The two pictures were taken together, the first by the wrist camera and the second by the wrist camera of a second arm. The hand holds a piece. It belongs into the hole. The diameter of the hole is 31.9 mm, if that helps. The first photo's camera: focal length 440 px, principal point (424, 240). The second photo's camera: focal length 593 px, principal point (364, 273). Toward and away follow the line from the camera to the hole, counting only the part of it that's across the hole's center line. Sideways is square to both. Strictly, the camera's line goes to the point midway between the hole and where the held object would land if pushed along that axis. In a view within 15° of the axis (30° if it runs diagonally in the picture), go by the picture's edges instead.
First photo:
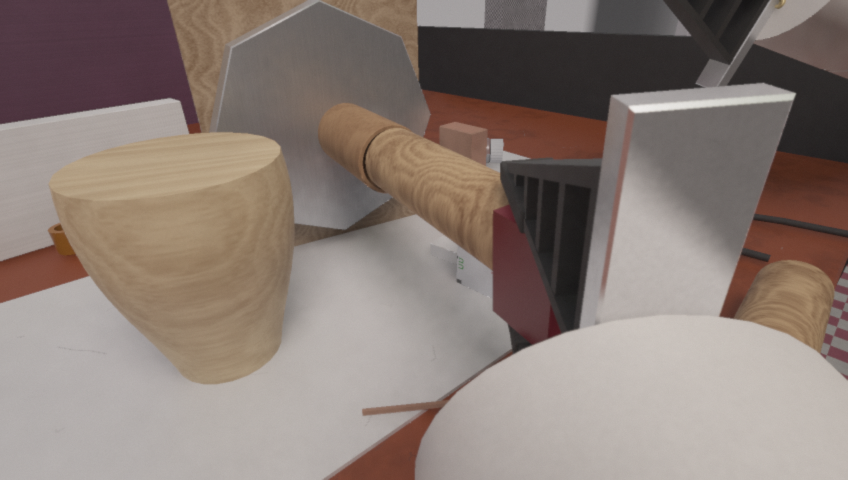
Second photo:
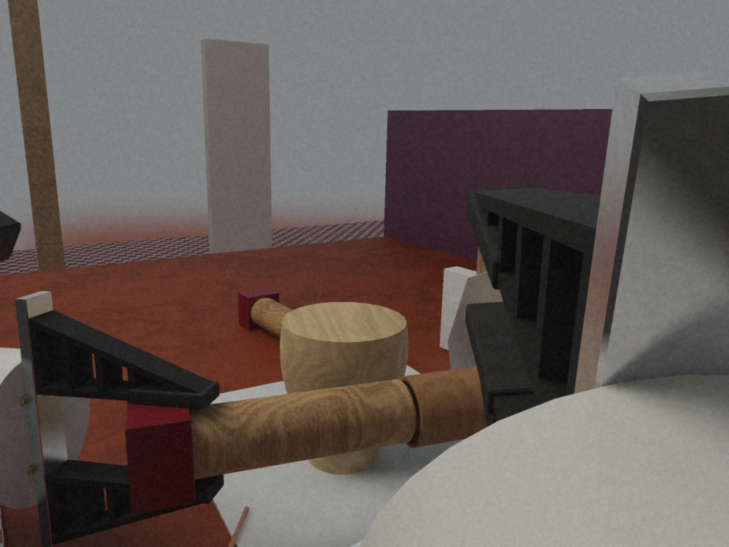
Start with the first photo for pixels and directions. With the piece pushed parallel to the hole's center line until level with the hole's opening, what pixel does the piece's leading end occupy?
(391, 157)
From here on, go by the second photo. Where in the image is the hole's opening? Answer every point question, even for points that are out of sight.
(406, 411)
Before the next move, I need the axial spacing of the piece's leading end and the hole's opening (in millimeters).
1.5 mm
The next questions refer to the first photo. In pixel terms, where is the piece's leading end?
(393, 158)
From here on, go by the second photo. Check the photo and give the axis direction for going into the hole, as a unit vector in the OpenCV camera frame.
[0.94, -0.06, 0.34]
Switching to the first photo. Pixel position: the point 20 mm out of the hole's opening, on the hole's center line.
(410, 171)
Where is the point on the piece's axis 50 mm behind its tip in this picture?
(446, 190)
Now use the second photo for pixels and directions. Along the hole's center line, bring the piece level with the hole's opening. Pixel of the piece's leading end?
(407, 409)
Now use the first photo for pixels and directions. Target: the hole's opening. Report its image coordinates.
(391, 160)
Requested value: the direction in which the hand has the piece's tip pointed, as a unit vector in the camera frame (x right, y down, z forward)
[-0.50, -0.41, 0.76]
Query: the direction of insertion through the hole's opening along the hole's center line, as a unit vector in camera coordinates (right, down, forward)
[-0.50, -0.41, 0.76]
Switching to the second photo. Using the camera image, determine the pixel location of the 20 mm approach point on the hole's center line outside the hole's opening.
(370, 417)
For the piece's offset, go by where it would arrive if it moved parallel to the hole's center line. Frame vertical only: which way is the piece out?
Toward the top
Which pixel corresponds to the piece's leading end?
(404, 410)
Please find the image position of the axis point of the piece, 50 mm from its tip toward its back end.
(308, 424)
